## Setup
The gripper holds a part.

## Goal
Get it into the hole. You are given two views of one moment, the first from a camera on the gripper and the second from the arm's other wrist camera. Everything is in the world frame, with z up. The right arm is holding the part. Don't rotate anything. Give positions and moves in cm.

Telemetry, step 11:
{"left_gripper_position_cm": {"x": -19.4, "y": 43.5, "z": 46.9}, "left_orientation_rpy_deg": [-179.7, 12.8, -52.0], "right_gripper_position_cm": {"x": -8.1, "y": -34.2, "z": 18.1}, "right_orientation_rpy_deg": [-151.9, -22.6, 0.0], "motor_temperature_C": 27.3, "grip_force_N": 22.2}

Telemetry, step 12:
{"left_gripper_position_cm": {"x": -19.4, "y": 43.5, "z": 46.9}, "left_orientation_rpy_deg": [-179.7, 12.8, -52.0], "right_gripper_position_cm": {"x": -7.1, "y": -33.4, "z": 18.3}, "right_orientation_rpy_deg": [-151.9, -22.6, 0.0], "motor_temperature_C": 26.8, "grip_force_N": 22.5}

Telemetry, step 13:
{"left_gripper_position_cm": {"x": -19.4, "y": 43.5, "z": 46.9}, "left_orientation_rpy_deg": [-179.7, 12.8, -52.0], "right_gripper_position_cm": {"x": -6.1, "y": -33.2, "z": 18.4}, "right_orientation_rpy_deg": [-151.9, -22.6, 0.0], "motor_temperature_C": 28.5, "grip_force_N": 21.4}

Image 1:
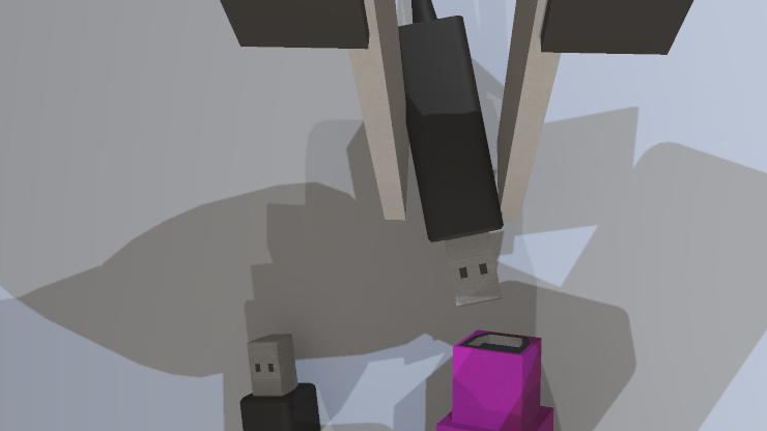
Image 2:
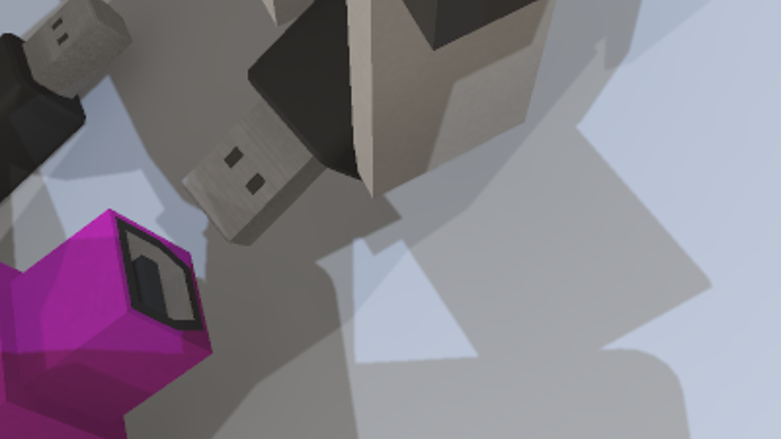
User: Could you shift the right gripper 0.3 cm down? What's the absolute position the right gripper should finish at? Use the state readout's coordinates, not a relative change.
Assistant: {"x": -6.1, "y": -33.2, "z": 18.1}
